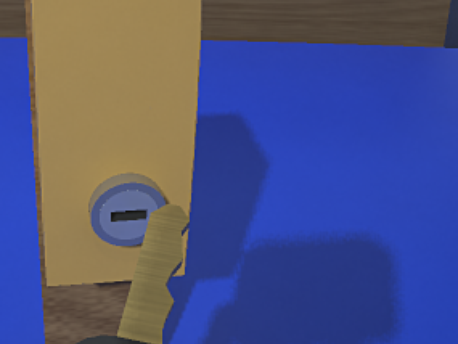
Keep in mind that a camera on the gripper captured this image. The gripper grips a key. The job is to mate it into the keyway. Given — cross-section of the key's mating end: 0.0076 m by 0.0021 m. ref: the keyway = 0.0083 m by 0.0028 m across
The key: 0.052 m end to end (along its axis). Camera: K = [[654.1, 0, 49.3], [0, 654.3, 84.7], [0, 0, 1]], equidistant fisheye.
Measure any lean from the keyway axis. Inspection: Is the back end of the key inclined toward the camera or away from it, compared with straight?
The back end is inclined 7° away from the camera.
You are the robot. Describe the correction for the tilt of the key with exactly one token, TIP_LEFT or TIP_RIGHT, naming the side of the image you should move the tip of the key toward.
TIP_LEFT
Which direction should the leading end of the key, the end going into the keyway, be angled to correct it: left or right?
left
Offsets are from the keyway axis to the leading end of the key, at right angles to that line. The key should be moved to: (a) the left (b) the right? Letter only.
a
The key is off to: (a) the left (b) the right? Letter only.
b
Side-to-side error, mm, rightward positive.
9.1 mm
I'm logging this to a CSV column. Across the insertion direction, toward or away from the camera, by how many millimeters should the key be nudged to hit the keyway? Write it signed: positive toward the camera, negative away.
-16.0
